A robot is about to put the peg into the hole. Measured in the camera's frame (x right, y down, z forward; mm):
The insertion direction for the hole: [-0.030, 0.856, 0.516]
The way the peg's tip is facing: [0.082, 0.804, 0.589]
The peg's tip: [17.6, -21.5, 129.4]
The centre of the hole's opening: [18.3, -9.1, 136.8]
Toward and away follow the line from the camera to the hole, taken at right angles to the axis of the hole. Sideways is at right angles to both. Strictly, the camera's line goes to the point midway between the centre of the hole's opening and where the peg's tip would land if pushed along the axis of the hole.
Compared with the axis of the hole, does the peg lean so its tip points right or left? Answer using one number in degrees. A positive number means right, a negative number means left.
5
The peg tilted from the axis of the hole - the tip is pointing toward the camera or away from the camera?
away
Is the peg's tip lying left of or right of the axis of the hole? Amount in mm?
1.1 mm left
